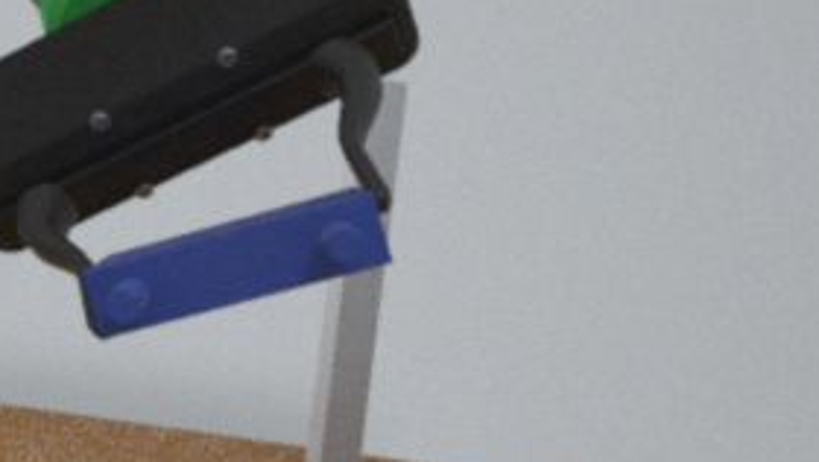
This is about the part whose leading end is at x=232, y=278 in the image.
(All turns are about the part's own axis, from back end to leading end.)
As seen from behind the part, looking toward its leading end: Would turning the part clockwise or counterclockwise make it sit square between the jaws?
clockwise
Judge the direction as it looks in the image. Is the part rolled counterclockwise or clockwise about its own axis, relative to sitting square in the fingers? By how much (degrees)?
clockwise, 10 degrees
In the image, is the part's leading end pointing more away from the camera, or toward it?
toward
